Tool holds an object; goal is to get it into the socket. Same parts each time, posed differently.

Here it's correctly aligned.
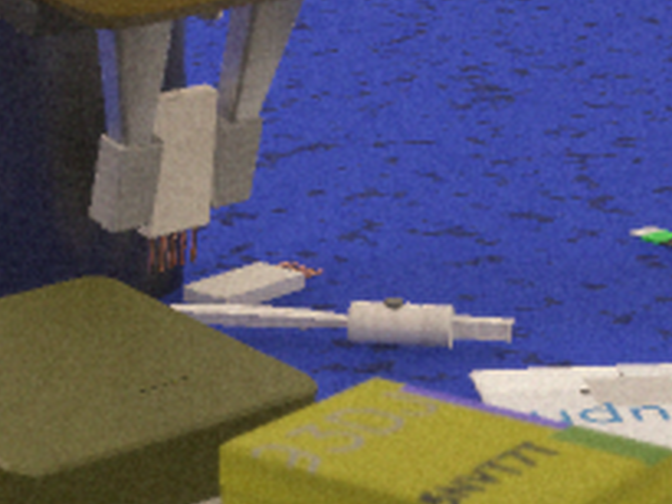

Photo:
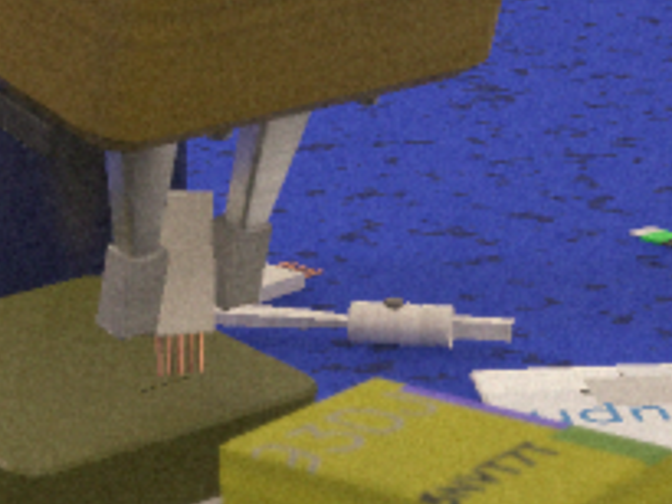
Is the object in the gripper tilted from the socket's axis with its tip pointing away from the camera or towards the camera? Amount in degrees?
Towards, 17.6°
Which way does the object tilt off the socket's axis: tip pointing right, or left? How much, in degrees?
Right, 4.0°
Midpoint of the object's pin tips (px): (180, 373)
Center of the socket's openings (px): (164, 384)

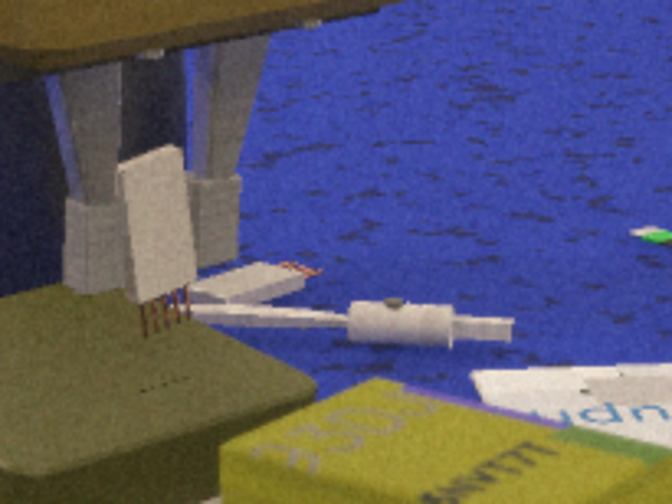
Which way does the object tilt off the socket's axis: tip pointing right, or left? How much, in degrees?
Right, 9.9°
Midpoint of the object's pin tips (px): (167, 328)
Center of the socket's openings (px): (164, 384)

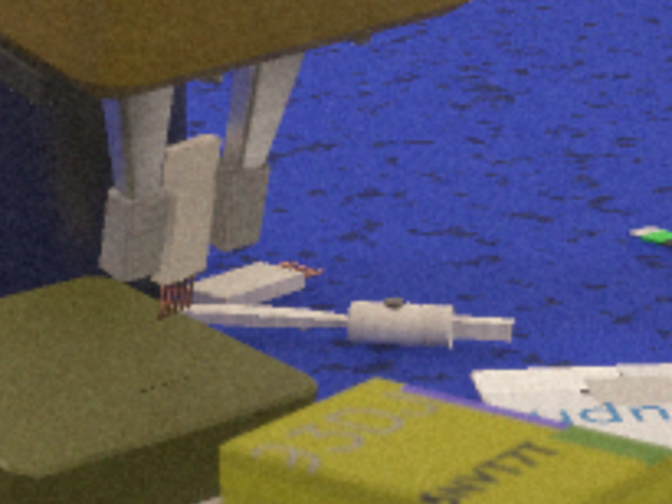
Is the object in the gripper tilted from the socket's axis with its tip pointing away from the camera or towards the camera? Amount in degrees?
Towards, 3.2°
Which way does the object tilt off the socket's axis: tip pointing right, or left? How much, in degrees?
Left, 3.0°
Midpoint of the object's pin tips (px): (174, 313)
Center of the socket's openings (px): (164, 384)
